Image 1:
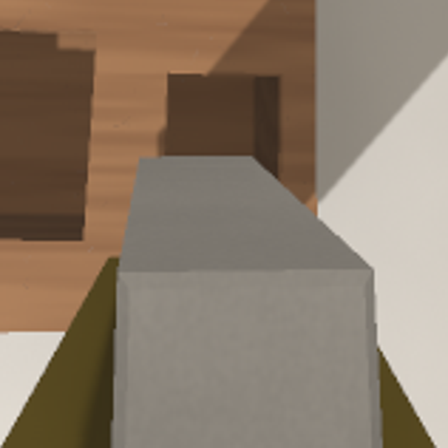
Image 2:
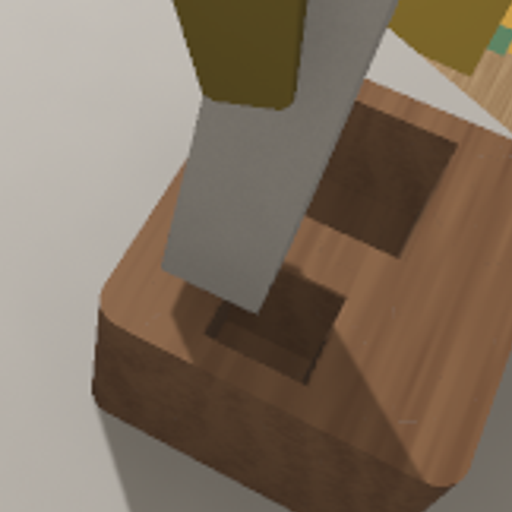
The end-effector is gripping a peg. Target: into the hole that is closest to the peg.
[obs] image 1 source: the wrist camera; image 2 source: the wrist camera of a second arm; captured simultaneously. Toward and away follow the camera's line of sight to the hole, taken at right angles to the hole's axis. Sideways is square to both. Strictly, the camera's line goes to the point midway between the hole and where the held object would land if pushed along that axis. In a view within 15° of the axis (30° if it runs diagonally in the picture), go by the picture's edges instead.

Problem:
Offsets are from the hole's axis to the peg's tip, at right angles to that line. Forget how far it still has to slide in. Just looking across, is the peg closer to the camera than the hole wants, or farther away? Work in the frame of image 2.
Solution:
farther away
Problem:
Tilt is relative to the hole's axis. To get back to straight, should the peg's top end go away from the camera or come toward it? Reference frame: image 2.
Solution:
Toward
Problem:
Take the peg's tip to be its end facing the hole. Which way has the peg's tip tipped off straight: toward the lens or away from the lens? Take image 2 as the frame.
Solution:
Toward the lens, by 4°.
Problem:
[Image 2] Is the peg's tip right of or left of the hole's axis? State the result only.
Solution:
left
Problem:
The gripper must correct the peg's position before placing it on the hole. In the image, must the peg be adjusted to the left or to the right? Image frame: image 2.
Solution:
To the right
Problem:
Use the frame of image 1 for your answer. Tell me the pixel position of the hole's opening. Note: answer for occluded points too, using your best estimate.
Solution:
(223, 134)
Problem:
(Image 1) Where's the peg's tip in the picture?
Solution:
(194, 217)
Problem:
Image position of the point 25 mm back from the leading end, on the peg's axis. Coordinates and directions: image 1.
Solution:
(201, 241)
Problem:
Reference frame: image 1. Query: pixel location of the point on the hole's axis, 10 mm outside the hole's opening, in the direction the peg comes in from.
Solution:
(230, 138)
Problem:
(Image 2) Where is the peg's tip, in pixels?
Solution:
(227, 257)
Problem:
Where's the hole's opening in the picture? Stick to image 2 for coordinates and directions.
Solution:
(276, 315)
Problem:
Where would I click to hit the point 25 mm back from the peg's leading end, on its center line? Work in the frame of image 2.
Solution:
(254, 179)
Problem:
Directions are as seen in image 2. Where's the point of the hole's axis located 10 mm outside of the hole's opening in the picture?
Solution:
(287, 290)
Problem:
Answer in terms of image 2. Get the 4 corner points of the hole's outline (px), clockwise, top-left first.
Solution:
(249, 252), (346, 298), (306, 383), (204, 332)
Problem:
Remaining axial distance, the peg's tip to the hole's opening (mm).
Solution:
3 mm
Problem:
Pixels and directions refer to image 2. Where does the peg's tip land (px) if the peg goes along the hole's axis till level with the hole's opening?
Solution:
(224, 265)
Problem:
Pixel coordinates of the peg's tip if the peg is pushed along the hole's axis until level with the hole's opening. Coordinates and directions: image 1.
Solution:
(193, 214)
